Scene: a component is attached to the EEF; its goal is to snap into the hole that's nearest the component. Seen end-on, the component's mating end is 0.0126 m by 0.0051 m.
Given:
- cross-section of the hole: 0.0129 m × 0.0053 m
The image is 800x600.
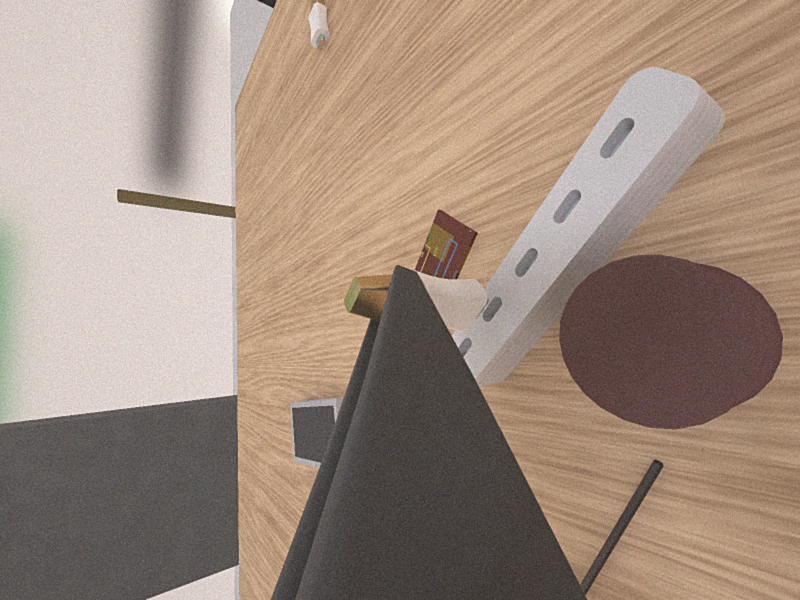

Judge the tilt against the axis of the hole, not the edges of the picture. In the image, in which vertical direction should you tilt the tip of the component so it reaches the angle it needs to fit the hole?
Up

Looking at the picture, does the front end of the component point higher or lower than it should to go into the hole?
lower

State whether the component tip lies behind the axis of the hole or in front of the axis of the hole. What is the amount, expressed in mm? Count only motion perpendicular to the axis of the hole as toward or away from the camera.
1.1 mm behind

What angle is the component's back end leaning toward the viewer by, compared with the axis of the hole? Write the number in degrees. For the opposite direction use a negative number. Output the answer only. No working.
-1.2

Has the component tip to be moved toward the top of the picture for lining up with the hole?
No

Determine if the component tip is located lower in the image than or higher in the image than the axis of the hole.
Higher
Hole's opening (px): (492, 309)
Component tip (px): (479, 306)
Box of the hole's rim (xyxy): [482, 296, 501, 322]
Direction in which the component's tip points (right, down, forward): [0.83, 0.08, 0.56]
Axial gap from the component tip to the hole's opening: 6.5 mm
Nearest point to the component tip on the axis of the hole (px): (481, 309)
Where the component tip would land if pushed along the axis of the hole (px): (490, 306)
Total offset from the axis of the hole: 1.6 mm
